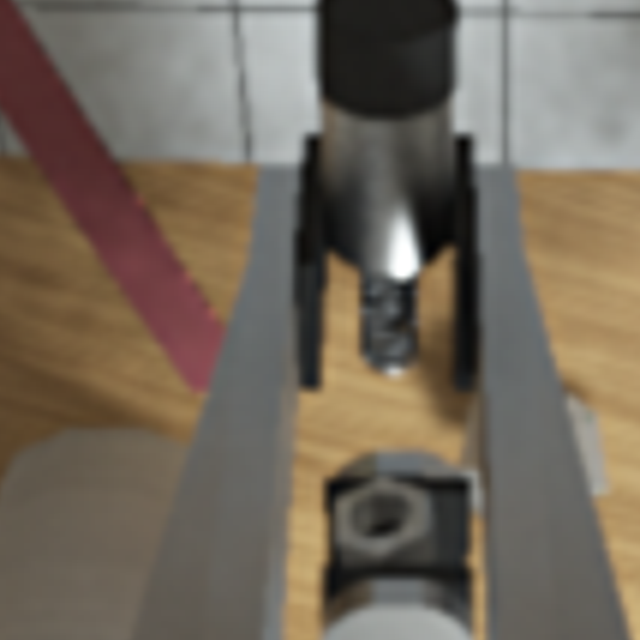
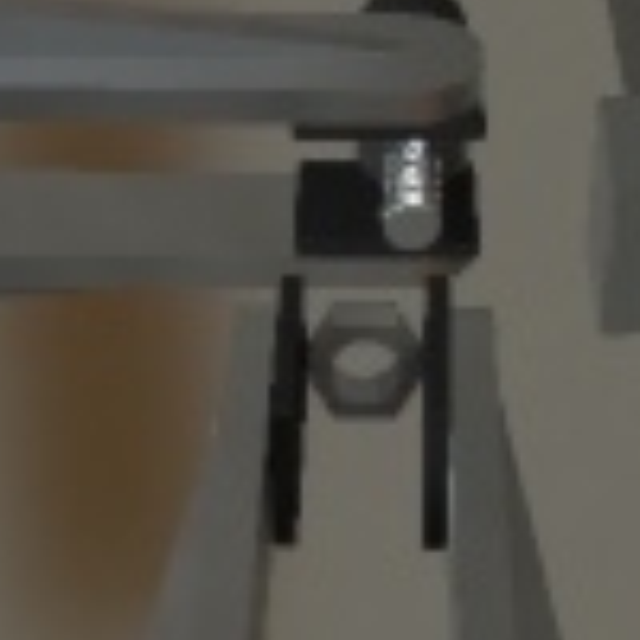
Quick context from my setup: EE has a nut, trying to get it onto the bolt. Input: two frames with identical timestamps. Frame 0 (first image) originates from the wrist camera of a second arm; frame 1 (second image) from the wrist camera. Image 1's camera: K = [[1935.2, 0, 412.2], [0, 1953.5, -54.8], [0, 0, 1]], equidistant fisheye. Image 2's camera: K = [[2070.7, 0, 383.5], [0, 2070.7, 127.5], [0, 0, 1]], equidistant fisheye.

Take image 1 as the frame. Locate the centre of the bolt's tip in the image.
(389, 355)
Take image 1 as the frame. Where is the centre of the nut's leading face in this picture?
(380, 514)
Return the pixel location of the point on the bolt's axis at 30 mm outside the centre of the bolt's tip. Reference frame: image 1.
(391, 562)
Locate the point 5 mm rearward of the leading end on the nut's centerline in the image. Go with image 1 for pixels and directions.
(388, 545)
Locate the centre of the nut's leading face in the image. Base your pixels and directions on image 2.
(363, 346)
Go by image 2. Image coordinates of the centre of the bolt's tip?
(411, 227)
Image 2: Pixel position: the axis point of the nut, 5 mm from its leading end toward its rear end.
(365, 372)
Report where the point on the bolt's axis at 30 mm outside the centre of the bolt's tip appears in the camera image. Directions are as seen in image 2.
(410, 422)
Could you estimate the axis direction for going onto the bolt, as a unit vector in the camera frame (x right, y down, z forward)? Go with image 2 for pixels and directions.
[0.01, -0.53, 0.85]
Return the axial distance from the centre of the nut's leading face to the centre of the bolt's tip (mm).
18.0 mm
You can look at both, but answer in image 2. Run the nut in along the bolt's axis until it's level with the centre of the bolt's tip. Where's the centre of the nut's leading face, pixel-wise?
(367, 234)
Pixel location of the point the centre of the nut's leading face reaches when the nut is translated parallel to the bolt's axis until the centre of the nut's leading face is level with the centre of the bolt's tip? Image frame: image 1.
(378, 385)
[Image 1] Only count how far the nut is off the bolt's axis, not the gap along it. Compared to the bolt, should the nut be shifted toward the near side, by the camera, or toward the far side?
Toward the far side, 4.3 mm.
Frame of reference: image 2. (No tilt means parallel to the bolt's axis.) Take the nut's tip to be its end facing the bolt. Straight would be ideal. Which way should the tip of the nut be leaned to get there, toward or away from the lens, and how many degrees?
Toward the lens, 9°
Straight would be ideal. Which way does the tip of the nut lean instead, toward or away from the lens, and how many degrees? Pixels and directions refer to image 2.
Away from the lens, 9°
